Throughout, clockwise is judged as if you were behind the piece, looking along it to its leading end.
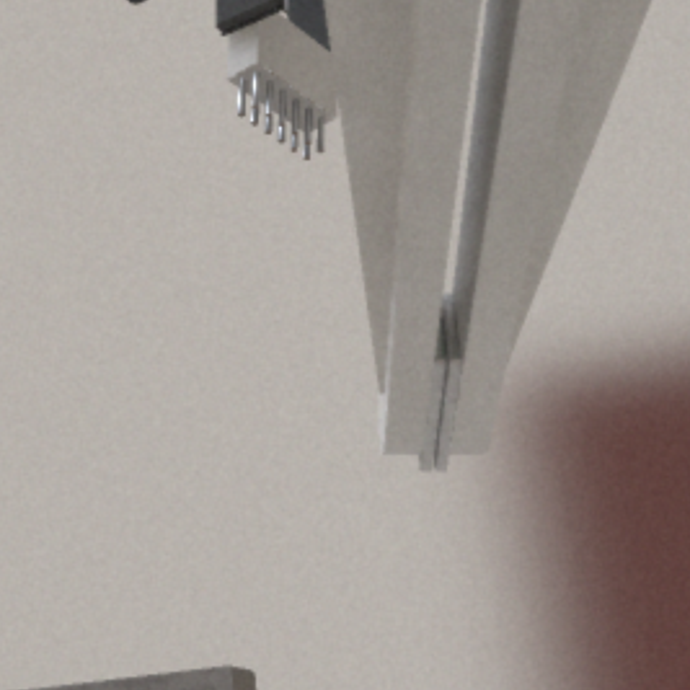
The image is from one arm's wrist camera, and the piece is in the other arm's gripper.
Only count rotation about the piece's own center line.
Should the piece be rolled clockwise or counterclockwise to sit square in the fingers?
counterclockwise
